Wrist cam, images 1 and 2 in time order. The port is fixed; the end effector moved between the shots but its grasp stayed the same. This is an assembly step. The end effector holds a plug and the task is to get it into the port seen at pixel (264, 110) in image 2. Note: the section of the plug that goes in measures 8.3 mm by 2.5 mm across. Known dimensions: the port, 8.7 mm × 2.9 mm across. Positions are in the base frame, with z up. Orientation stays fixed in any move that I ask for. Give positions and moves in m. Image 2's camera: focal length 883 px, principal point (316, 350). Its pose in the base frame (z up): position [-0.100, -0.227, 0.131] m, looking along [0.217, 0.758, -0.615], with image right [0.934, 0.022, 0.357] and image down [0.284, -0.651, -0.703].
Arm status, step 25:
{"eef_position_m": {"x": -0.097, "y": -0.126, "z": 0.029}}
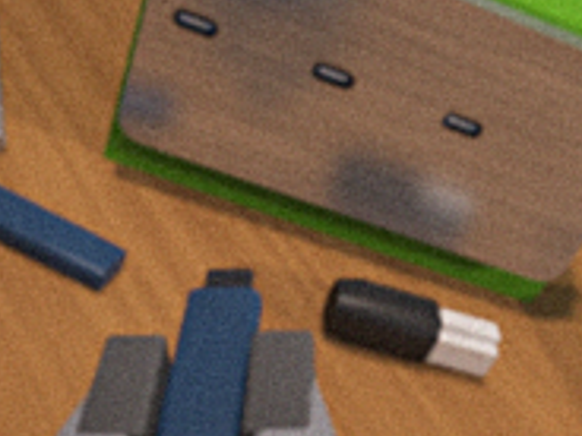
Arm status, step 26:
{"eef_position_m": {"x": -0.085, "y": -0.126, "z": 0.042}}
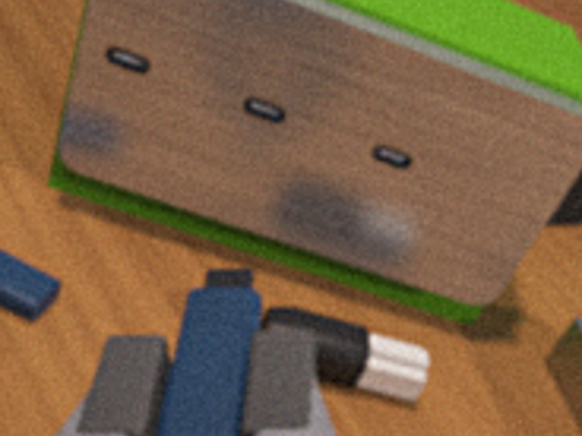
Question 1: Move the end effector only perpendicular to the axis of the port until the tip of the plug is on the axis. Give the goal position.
{"x": -0.084, "y": -0.126, "z": 0.042}
